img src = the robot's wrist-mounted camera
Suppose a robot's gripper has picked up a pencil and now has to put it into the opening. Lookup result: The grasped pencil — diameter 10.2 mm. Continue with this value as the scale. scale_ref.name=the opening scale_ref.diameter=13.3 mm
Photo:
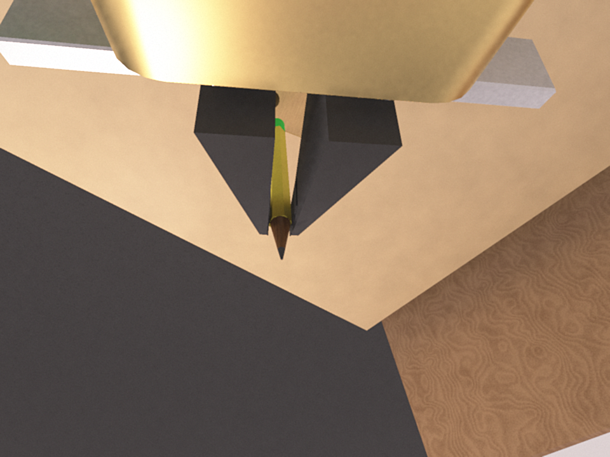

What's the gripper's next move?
Move the pencil 4 mm left and 5 mm to the near side. Then slide it straight in.
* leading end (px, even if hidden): [276, 124]
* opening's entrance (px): [270, 99]
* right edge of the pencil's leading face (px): [283, 125]
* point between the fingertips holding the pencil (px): [279, 223]
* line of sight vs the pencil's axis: 25°
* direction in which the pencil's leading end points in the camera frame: [-0.08, -0.67, 0.74]
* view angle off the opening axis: 21°
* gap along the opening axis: 29 mm
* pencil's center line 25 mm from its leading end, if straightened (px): [277, 144]
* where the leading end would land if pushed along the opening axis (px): [276, 106]
